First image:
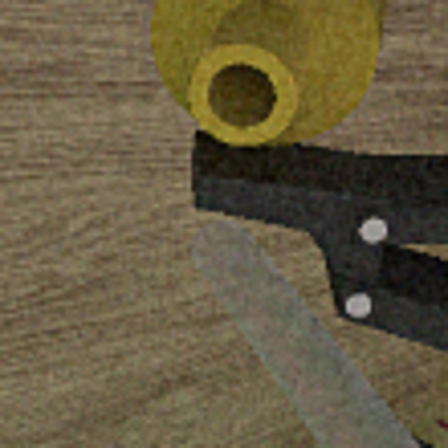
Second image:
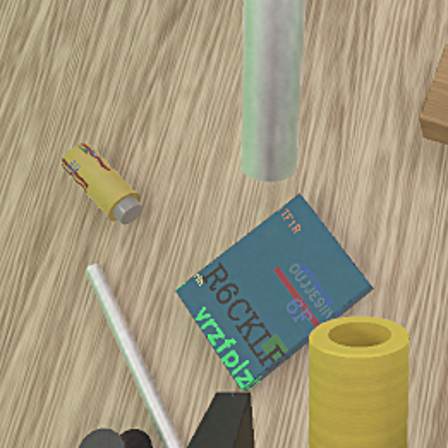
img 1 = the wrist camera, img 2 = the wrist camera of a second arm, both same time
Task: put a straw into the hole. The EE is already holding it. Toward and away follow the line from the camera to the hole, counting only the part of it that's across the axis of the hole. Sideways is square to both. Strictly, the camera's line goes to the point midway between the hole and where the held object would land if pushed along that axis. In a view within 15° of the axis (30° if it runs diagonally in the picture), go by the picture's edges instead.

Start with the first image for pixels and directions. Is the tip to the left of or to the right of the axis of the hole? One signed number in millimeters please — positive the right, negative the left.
+5.7

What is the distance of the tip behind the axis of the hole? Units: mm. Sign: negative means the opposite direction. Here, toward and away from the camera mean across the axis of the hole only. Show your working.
The first image: tip at (221, 247), hole at (241, 95)
The second image: tip at (269, 167), hole at (359, 334)
Let g be the gap along the axis, d the offset away from the first image's camera, and s the offset to the right in the first image
s ≈ 5.7 mm
In the first image it looks 22.3 mm out along the axis: 0.31 g + 0.95 d - 0.03 s = 22.3
In the second image it looks 26.2 mm out along the axis: 0.92 g + 0.09 d - 0.37 s = 26.2
Solving: g = 29.4 mm, d = 14.1 mm
Final answer: +14.1

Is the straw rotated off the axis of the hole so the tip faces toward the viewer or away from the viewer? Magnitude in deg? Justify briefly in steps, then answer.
Tip at (221, 247)
50 mm back along its center line: (313, 371)
If it were straight, that would be at (167, 394)
The difference has a component of 57.7 px toward the viewer
At about 7.25 px/mm, that's 57.7 / 7.25 = 8.0 mm
Its rear end leans asin(8.0 / 50) = 9° that way, so its tip points away from the viewer
Final answer: 9 degrees away

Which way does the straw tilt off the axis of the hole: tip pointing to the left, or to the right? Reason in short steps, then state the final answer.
Tip at (221, 247)
50 mm back along its center line: (313, 371)
If it were straight, that would be at (167, 394)
The difference has a component of 128.4 px to the right
At about 8.15 px/mm, that's 128.4 / 8.15 = 15.8 mm
Its rear end leans asin(15.8 / 50) = 18° that way, so its tip points to the left
Final answer: Left

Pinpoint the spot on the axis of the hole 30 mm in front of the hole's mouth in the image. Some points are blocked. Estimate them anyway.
(216, 154)

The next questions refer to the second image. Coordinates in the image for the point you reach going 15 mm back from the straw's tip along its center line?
(272, 82)

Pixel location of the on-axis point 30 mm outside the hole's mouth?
(361, 161)

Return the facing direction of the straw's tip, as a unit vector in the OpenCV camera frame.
[-0.11, 0.87, 0.47]

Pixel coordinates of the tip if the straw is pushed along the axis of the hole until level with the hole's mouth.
(270, 339)

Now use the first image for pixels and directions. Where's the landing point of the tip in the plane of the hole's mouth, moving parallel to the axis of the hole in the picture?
(245, 183)

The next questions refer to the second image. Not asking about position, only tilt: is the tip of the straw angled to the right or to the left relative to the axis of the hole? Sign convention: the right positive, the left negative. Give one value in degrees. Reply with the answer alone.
-3

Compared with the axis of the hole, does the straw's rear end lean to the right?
Yes
